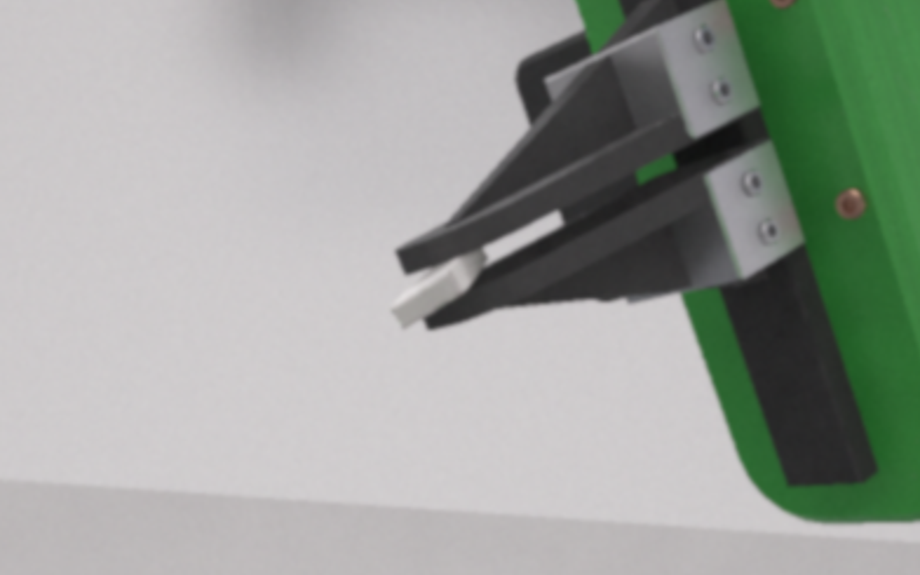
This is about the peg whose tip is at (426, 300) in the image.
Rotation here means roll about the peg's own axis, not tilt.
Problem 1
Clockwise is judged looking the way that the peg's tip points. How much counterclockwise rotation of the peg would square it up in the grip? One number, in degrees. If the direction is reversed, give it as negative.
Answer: +10
